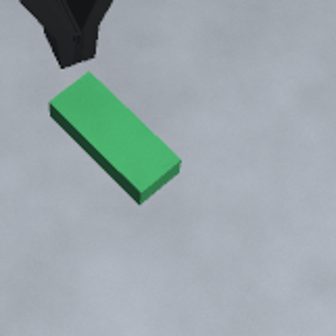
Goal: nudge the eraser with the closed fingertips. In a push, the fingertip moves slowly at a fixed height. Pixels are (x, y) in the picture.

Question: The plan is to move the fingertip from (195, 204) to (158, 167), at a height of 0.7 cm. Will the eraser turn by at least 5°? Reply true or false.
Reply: false
